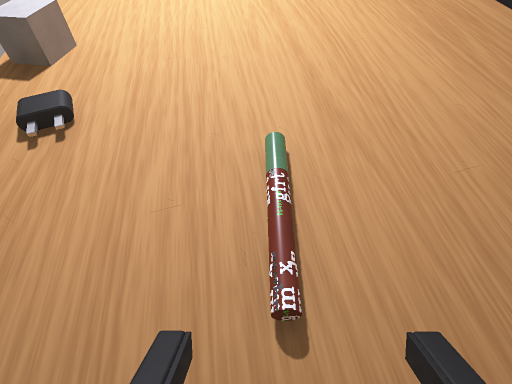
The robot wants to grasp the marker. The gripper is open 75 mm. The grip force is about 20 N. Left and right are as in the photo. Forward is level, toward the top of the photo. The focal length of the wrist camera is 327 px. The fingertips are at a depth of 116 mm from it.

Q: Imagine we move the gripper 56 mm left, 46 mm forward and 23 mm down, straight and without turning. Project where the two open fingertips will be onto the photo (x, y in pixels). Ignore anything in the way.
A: (102, 263) and (249, 262)

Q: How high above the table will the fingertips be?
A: 31 mm

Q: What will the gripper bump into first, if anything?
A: Nothing

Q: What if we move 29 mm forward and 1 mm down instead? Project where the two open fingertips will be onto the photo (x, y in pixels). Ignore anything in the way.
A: (201, 271) and (383, 271)
